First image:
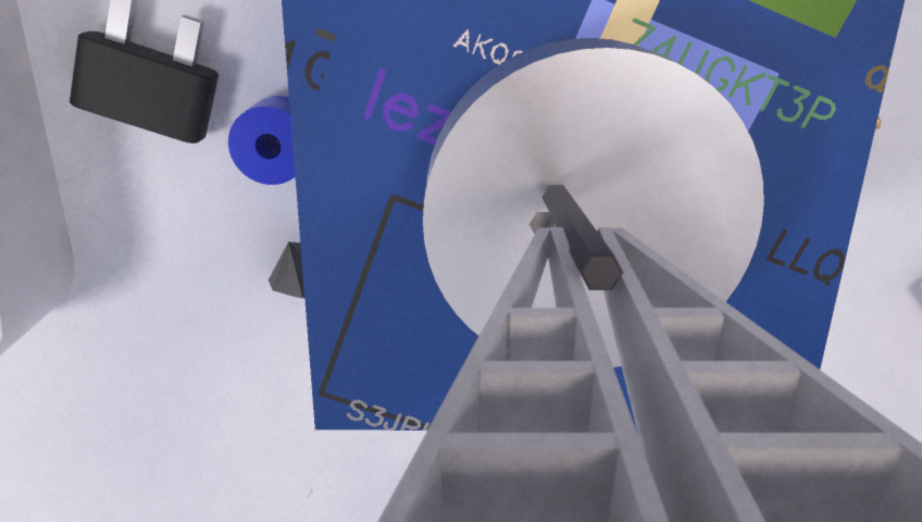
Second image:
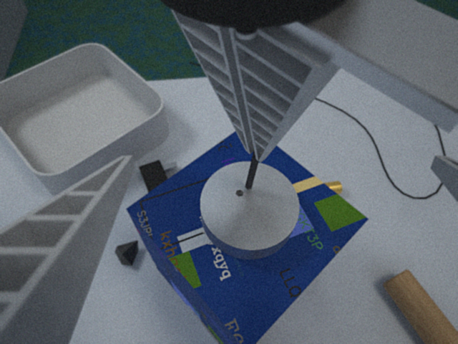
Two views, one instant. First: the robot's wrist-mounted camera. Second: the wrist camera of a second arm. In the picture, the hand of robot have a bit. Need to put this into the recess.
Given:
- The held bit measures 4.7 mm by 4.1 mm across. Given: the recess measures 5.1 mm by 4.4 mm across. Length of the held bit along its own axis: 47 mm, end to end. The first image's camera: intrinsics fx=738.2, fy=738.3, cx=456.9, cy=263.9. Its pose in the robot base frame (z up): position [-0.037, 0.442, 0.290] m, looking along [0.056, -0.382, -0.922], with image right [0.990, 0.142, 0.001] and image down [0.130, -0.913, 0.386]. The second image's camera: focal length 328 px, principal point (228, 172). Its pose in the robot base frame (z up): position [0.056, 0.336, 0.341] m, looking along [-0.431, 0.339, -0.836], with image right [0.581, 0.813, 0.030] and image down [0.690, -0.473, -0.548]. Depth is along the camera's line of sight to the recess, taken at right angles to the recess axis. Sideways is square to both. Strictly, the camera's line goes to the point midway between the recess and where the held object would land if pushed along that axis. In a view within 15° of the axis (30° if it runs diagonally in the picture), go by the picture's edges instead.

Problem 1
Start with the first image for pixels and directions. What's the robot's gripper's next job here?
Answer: Tilt the bit's back end 8° farther from the camera, pivoting on its leading end. Move the bit 3 mm left and 5 mm farther from the camera. Then slide it straight in.
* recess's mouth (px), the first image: (543, 224)
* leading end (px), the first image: (555, 197)
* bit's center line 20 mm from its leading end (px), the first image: (570, 221)
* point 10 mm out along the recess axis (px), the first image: (550, 245)
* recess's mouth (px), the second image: (239, 193)
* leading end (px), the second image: (248, 186)
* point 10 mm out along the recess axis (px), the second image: (240, 184)
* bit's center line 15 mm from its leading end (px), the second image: (252, 170)
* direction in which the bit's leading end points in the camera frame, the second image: [-0.11, 0.63, 0.77]
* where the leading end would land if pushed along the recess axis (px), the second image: (248, 189)
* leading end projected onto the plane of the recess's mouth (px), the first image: (553, 192)
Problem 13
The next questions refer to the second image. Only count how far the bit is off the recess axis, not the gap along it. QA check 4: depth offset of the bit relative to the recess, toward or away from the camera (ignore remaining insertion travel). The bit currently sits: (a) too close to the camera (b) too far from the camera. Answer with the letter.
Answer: b
